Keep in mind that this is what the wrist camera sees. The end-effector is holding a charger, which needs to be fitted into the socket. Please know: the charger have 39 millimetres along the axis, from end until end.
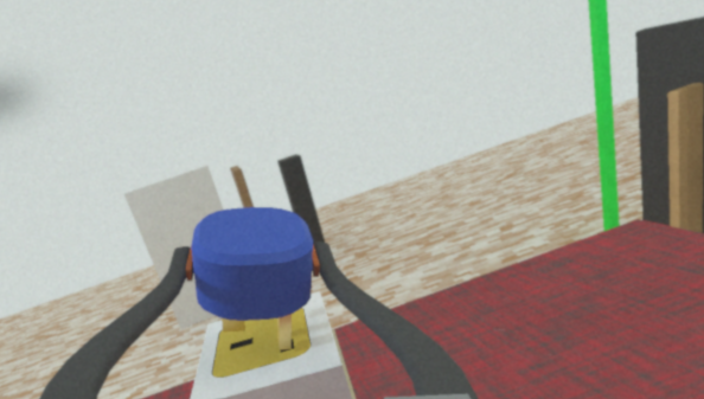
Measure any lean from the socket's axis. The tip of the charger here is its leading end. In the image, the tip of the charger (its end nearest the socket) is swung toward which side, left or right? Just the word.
left

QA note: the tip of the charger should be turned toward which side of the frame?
Right

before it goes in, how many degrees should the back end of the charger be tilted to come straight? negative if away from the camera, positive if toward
-11°

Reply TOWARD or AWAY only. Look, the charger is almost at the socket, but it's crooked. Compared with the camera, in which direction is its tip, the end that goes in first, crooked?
AWAY
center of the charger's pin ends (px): (254, 327)
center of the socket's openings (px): (260, 338)
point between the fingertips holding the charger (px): (252, 248)
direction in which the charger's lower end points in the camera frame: [0.01, 0.88, 0.48]
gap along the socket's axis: 6.2 mm
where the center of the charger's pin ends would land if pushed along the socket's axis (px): (260, 342)
